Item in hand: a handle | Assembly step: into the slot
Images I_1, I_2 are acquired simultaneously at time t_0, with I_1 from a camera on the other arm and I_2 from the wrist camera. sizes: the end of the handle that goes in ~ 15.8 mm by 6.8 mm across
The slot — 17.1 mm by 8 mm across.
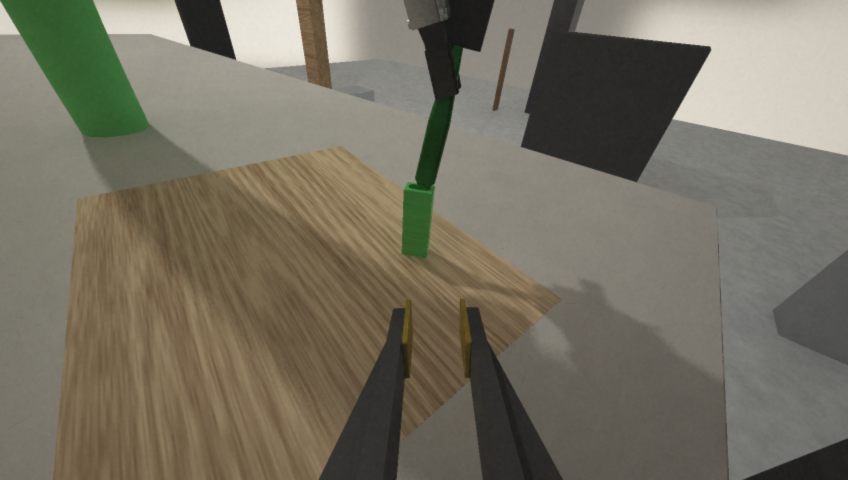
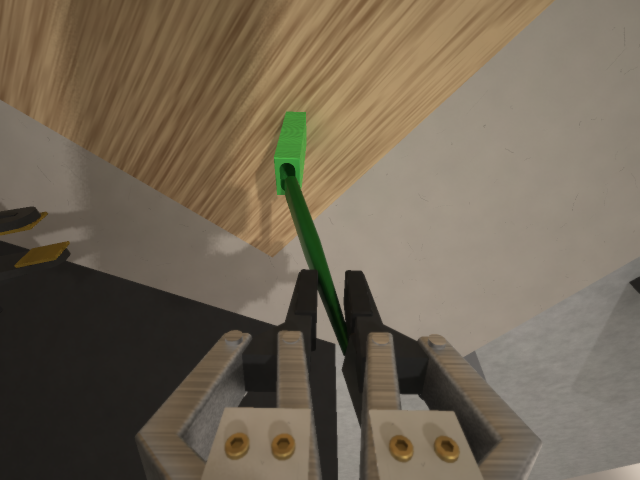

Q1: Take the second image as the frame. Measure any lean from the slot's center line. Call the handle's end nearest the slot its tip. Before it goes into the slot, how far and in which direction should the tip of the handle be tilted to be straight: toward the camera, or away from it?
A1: 4° away from the camera
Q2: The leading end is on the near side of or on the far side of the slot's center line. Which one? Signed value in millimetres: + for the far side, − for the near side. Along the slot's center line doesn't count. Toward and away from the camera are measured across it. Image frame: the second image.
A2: 2.6
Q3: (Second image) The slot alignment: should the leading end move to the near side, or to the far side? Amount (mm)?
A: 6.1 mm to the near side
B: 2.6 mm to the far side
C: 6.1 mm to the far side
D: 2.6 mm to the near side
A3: D
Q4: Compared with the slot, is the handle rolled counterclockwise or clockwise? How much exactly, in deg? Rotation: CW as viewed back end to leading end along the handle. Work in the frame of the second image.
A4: 0°
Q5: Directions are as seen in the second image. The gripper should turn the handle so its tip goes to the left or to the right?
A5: So the tip goes to the right.
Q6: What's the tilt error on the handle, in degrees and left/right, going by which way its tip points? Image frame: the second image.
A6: 18° left
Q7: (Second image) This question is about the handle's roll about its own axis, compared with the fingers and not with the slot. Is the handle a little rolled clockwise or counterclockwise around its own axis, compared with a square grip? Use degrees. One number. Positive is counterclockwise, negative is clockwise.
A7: -1
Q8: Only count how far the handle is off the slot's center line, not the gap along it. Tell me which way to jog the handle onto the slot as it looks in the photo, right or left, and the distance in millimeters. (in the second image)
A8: Left, 1.4 millimeters
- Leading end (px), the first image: (423, 186)
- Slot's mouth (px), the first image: (419, 187)
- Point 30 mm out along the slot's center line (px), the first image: (422, 148)
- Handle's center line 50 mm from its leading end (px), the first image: (440, 116)
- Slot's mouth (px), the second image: (287, 177)
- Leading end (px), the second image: (289, 183)
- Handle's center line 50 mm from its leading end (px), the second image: (314, 255)
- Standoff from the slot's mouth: 1.1 mm
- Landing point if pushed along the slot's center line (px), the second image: (289, 182)
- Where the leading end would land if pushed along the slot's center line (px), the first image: (423, 187)
